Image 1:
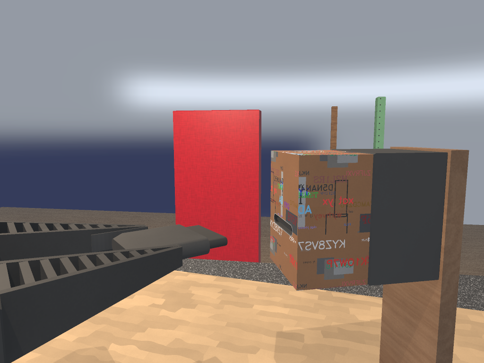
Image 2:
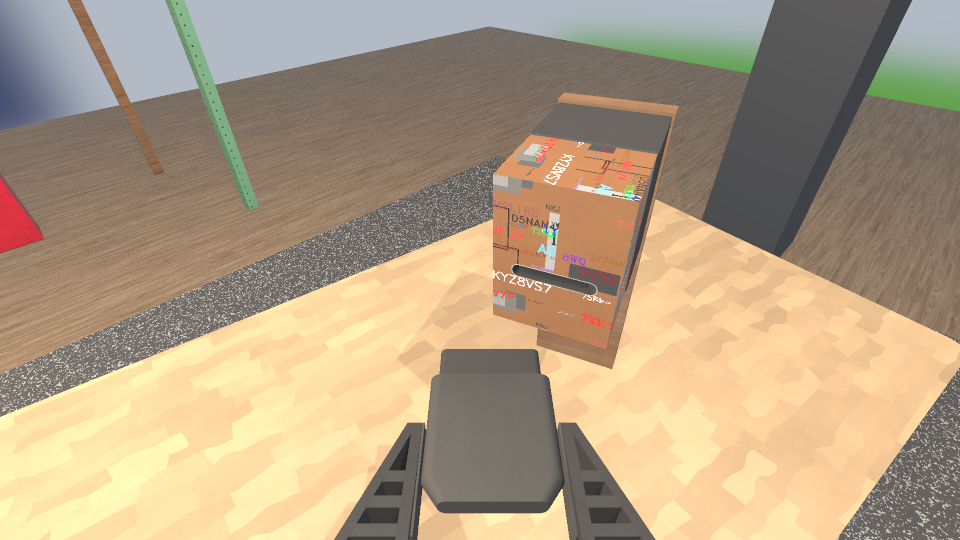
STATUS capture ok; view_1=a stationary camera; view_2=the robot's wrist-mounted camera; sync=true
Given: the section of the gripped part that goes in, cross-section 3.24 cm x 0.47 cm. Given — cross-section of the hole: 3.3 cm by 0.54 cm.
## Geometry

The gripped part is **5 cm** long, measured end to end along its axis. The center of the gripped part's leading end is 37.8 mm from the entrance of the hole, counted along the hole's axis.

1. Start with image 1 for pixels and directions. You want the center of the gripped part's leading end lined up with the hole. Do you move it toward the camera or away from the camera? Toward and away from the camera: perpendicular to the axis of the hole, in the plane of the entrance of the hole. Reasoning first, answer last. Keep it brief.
Image 1: tip at (211, 234), hole at (282, 224)
Image 2: tip at (489, 353), hole at (553, 279)
Let g be the gap along the axis, d the offset away from image 1's camera, and s the offset downward in image 1
s ≈ 3.8 mm
In image 1 it looks 39.3 mm out along the axis: 0.96 g + 0.29 d = 39.3
In image 2 it looks -7.2 mm across the axis (right is positive): -0.85 d + 0.52 s = -7.2
Solving: g = 37.7 mm, d = 10.8 mm
Final answer: toward

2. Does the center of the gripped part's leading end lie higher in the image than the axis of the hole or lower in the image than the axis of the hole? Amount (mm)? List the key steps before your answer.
Tip at (211, 234), hole at (282, 224)
Gap along the axis ≈ 37.8 mm
Pushed straight in, it lands at (277, 231)
Its miss has a component of 6.8 px down in the image
Scale that way ≈ 1.8 px/mm
Offset = 6.8 / 1.8 = 3.8 mm
Final answer: lower, 3.8 mm

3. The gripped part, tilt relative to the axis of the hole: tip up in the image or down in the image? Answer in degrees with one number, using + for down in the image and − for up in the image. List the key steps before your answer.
Tip at (211, 234)
30 mm back along its center line: (160, 244)
If it were straight, that would be at (156, 237)
The difference has a component of 6.2 px down in the image
At about 1.94 px/mm, that's 6.2 / 1.94 = 3.2 mm
Its rear end leans asin(3.2 / 30) = 6° that way, so its tip points up in the image
Final answer: -6

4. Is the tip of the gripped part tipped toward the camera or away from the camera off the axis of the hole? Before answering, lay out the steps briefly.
If it were straight, the gripped part would be seen about 84° from end-on
It's seen about 60° from end-on
Its rear end leans 84 - 60 = 24° toward the camera, so its tip points away from the camera
Final answer: away
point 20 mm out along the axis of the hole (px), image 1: (246, 225)
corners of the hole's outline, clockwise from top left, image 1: (274, 212), (292, 226), (292, 237), (274, 221)
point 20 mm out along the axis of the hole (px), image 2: (535, 313)
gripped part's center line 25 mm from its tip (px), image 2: (491, 418)
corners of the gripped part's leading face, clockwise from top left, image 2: (441, 348), (537, 348), (536, 358), (442, 358)
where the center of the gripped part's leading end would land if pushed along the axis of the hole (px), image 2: (528, 286)

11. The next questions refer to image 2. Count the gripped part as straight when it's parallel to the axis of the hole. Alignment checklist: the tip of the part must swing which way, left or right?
right

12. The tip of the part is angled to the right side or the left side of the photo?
It is angled to the left side.
